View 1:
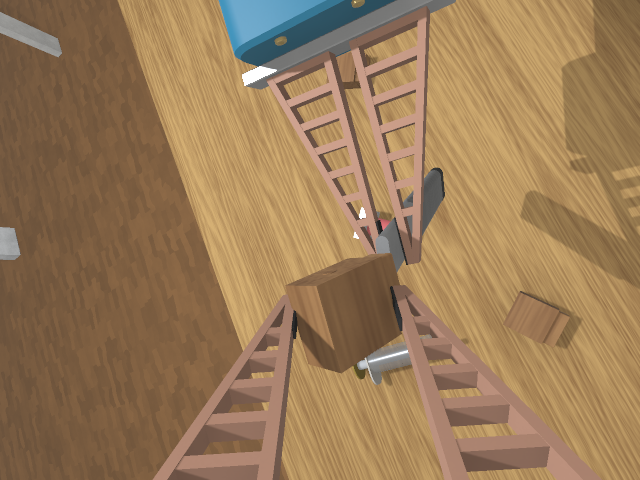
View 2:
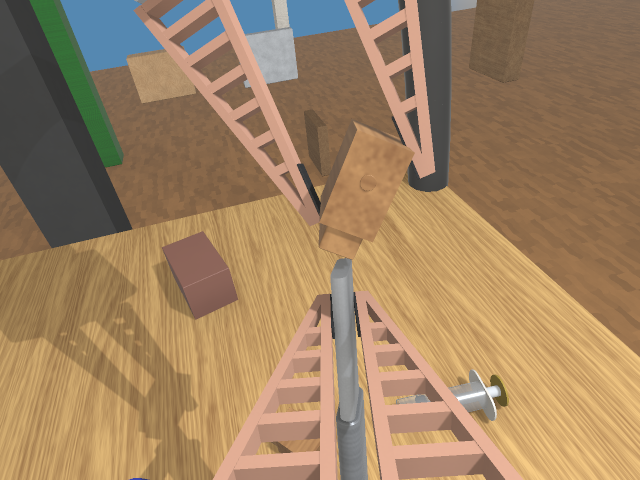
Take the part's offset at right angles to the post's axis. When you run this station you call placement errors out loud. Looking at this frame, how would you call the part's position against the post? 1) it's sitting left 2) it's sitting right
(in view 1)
2

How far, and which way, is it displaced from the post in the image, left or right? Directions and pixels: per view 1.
4.5 mm right

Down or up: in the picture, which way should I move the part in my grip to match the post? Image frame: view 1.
up

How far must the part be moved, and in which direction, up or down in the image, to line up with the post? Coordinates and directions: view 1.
7.7 mm up

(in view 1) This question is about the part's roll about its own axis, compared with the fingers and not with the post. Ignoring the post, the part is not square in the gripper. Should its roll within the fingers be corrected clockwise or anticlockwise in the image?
Clockwise

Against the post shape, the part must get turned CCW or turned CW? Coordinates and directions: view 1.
CW

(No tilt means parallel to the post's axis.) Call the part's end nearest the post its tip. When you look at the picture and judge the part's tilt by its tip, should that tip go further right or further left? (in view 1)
The tip should go further left.

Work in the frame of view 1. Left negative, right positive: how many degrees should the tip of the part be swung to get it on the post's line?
-26°

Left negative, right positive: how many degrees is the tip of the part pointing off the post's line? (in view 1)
26°
